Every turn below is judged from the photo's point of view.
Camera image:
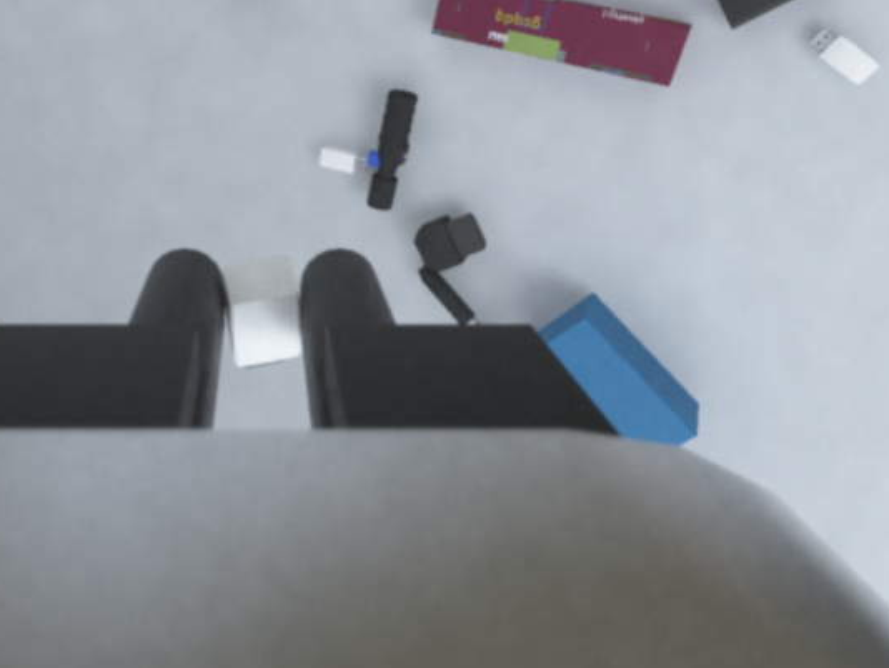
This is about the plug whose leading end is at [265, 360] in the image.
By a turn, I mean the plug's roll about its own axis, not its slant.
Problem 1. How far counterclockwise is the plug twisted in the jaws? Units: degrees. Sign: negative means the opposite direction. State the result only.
11.1
